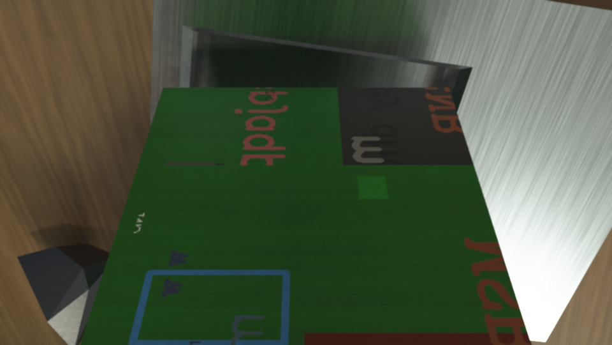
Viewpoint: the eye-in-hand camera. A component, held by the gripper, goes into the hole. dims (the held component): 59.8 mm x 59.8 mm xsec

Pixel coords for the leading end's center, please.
(305, 196)
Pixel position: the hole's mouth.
(307, 163)
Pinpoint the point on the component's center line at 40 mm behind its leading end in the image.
(305, 332)
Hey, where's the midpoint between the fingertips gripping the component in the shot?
(305, 341)
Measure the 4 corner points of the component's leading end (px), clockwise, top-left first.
(163, 86), (448, 86), (419, 284), (192, 284)
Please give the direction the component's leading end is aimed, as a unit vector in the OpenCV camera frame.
[0.00, -0.61, 0.79]
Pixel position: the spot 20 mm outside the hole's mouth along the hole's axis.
(307, 216)
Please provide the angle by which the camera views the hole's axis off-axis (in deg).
37°
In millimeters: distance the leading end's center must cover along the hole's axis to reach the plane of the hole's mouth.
11 mm
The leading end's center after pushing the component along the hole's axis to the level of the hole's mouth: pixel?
(305, 168)
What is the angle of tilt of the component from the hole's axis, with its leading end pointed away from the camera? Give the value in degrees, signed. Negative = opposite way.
0
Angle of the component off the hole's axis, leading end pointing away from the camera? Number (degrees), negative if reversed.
0
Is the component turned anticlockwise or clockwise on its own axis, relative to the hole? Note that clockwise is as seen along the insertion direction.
Anticlockwise
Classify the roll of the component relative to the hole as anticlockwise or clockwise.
Anticlockwise
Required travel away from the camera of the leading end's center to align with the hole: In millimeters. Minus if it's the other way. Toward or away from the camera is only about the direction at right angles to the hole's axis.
-2
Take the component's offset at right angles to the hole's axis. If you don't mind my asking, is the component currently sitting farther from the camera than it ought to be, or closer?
farther
